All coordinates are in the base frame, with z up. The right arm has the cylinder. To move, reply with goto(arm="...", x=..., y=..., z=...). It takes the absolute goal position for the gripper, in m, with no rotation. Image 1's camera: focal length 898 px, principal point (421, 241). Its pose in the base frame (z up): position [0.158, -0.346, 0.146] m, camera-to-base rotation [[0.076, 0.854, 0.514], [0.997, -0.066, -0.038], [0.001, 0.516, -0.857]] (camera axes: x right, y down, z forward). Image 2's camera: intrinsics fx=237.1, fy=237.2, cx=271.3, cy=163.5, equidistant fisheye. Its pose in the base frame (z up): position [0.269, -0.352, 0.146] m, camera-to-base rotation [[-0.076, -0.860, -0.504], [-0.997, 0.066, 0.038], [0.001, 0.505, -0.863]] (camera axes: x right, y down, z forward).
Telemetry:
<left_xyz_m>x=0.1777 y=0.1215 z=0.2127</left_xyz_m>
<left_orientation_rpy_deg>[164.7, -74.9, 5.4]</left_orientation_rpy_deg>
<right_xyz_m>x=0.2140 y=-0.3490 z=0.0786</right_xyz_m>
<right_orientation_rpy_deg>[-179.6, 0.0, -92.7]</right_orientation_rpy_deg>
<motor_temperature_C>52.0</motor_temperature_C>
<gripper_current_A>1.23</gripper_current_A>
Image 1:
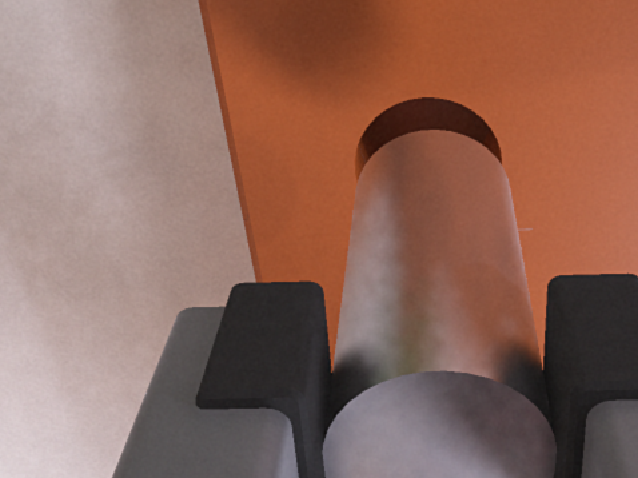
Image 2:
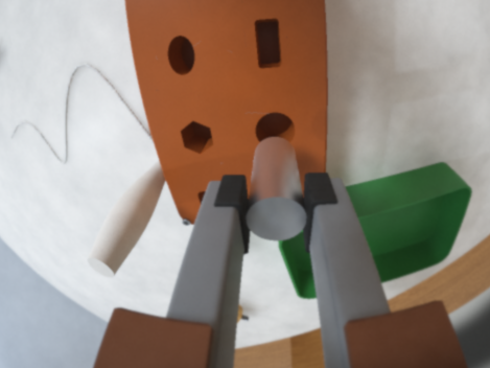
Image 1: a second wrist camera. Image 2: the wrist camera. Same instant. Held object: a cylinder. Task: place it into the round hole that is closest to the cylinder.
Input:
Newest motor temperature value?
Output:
52.0 C
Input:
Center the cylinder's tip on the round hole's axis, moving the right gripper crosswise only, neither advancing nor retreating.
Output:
goto(arm="right", x=0.2188, y=-0.3498, z=0.0786)
